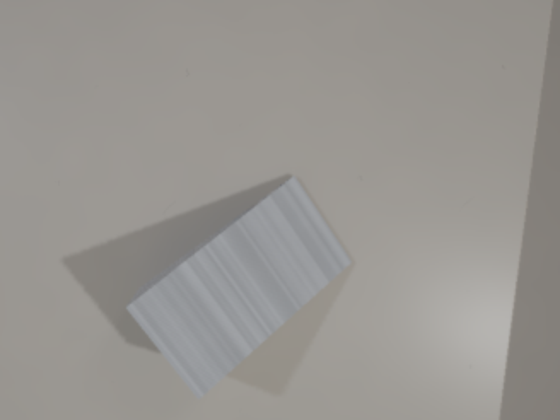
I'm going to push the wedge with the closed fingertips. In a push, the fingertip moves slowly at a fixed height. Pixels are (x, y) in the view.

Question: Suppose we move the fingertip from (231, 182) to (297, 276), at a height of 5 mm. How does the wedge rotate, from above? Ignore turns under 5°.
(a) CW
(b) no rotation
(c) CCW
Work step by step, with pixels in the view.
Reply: In the view, it goes mostly down.
The center of mass is at (223, 296). Projected to the push's height, it's at (222, 292).
The push's line passes right of the center of mass.
Pushing down, right of the center of mass, turns it clockwise.
Answer: a
